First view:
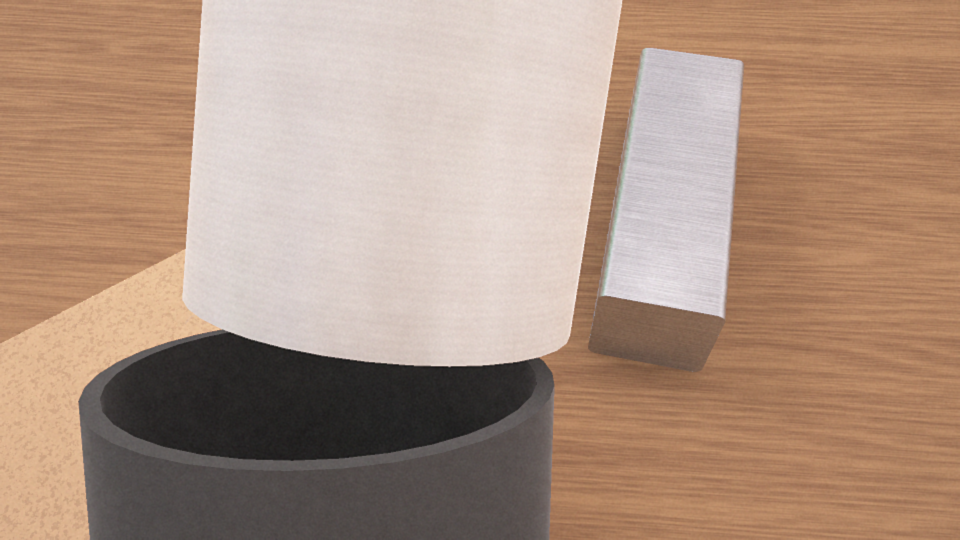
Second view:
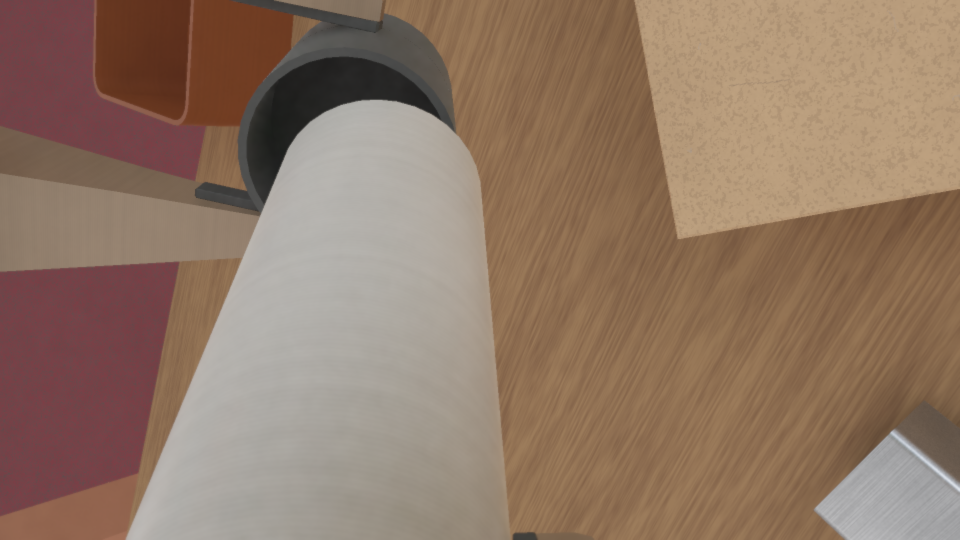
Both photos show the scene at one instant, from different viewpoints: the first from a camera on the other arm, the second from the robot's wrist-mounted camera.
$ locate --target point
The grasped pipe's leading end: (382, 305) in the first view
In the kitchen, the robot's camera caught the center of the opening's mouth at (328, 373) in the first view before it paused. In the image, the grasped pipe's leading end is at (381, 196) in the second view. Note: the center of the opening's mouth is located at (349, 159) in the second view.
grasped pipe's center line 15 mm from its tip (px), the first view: (400, 149)
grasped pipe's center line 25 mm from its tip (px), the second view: (369, 269)
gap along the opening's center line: 5 mm
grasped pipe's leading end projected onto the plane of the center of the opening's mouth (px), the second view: (382, 187)
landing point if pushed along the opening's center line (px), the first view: (382, 351)
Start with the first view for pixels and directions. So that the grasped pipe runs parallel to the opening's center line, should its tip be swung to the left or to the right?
right
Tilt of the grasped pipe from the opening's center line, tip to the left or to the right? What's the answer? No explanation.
left
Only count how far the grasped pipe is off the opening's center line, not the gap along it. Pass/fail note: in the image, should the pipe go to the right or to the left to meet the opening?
To the left
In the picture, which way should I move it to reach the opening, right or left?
left
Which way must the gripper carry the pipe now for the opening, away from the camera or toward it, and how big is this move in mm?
Toward the camera, 6 mm.
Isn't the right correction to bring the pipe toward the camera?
Yes
